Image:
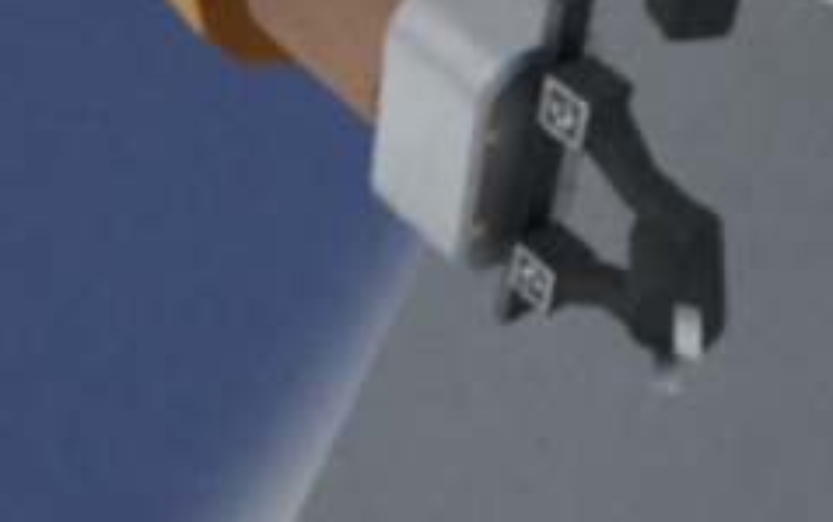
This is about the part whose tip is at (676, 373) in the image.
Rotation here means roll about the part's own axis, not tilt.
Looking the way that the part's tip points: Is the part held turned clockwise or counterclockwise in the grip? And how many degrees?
13 degrees counterclockwise
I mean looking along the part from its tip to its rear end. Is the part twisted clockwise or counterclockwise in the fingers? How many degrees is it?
13 degrees clockwise
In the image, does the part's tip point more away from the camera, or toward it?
toward
